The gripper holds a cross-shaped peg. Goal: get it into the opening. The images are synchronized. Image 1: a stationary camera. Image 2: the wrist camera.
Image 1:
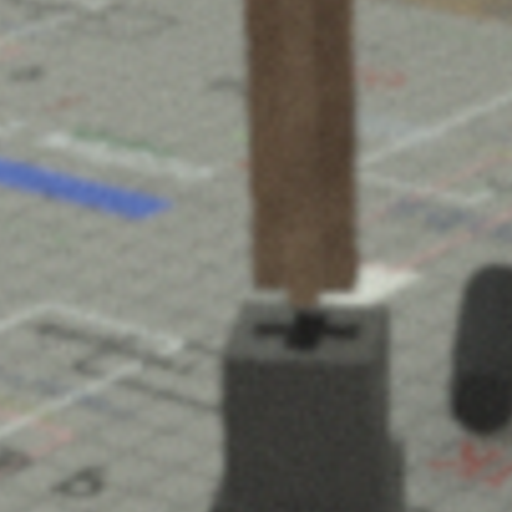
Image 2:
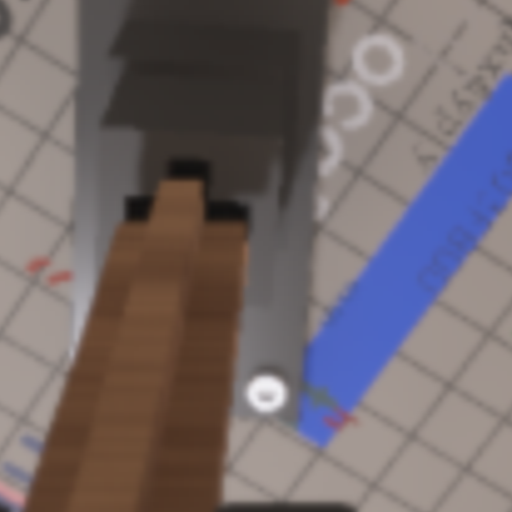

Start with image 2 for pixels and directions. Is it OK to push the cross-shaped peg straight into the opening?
Not yet. Roll the cross-shaped peg 3.7 deg clockwise, as seen from its rear end. Then slide it straight in.
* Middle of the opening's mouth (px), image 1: [306, 330]
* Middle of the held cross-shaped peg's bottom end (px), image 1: [306, 288]
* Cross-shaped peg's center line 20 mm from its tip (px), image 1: [303, 154]
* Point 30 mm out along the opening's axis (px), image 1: [301, 130]
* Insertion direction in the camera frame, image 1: [0.01, 0.92, 0.40]
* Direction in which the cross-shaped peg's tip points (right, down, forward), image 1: [0.01, 0.92, 0.39]
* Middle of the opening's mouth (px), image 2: [186, 219]
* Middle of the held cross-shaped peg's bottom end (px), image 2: [183, 239]
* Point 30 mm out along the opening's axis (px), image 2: [164, 333]
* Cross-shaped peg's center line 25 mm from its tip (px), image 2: [161, 340]
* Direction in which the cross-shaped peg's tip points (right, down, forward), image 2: [0.01, -0.27, 0.96]
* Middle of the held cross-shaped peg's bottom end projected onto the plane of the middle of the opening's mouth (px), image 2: [187, 218]
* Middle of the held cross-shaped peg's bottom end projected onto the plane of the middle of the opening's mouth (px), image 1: [307, 330]
